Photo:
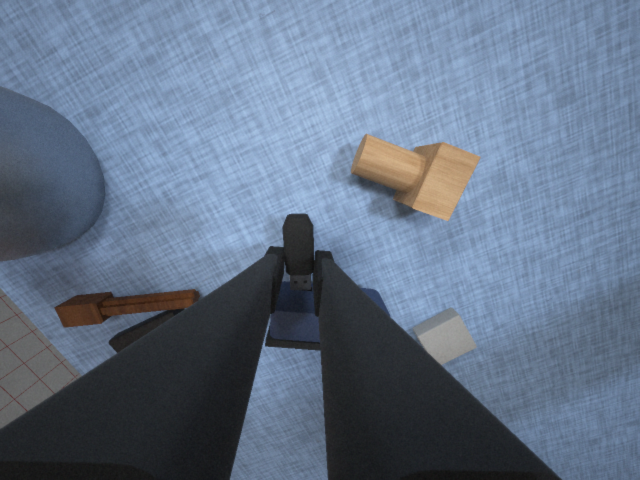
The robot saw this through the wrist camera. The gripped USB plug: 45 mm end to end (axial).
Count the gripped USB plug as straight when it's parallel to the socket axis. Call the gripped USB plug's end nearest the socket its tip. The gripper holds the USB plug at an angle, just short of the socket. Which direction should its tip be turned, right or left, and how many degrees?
Left, 7 degrees

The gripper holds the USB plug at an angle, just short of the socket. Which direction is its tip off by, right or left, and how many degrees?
Right, 7 degrees

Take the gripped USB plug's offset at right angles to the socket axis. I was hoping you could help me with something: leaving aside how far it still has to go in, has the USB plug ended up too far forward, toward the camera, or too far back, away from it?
forward

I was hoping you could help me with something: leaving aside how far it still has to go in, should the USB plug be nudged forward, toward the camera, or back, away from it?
back

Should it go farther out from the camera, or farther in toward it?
Farther out from the camera, 5.1 mm.

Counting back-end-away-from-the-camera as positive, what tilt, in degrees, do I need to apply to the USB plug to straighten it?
10 degrees

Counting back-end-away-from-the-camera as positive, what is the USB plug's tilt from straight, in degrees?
-10 degrees
